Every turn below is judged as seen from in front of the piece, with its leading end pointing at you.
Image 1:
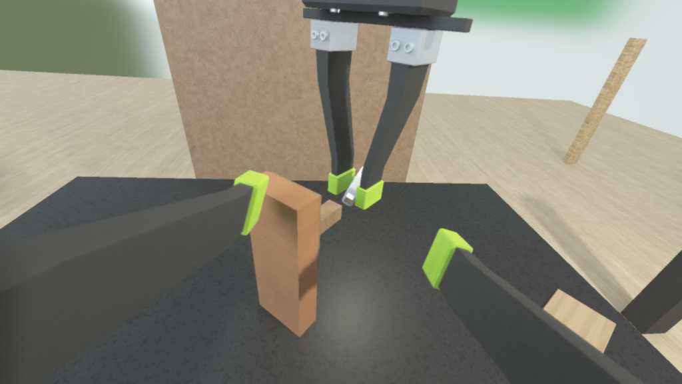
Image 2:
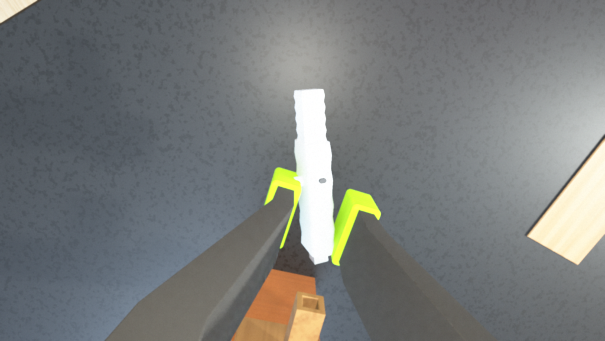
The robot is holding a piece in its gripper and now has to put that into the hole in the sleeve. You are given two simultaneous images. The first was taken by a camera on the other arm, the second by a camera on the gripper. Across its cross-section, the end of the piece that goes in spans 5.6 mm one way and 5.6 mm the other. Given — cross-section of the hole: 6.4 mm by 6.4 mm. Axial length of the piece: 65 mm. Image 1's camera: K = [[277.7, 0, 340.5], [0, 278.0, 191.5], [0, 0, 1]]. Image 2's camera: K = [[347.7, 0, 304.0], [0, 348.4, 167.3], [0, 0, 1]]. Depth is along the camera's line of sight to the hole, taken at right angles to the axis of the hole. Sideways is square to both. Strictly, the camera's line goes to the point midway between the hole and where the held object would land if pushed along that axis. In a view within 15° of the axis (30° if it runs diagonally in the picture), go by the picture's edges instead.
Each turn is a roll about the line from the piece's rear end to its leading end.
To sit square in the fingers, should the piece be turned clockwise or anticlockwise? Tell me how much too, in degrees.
anticlockwise, 20°
